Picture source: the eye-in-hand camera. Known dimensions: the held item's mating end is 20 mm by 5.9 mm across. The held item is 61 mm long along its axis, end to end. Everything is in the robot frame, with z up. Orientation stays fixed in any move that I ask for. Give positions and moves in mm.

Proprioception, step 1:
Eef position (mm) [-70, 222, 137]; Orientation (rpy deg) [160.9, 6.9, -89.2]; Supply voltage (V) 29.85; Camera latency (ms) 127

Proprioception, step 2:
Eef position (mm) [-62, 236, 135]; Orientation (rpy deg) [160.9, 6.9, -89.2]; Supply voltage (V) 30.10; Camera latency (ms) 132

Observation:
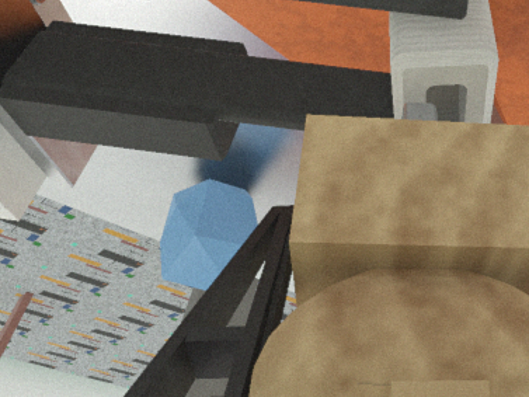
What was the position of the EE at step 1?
[-70, 222, 137]
